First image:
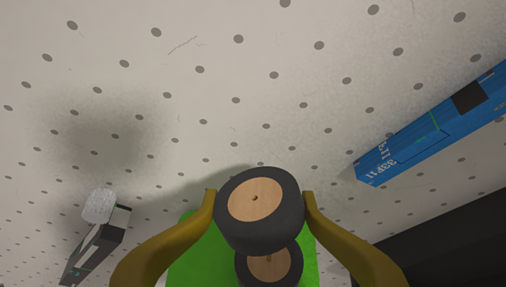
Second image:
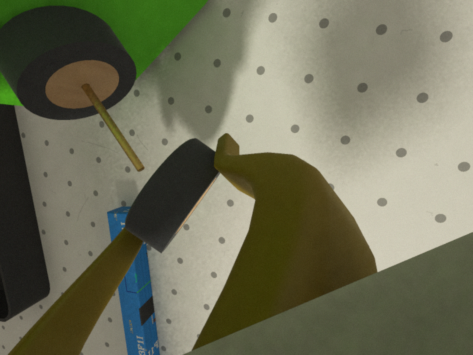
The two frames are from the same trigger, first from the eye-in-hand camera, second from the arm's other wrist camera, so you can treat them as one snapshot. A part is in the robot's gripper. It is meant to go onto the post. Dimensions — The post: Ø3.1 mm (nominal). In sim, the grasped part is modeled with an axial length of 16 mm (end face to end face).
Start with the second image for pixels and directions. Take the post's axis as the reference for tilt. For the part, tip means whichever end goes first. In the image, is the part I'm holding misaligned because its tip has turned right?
No
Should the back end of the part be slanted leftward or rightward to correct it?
It should be slanted leftward.
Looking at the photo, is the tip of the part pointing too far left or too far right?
It's pointing too far left.
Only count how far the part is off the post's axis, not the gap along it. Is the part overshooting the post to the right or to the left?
right
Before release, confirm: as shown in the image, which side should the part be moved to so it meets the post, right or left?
Left
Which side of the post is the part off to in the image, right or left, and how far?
Right, 4.5 mm
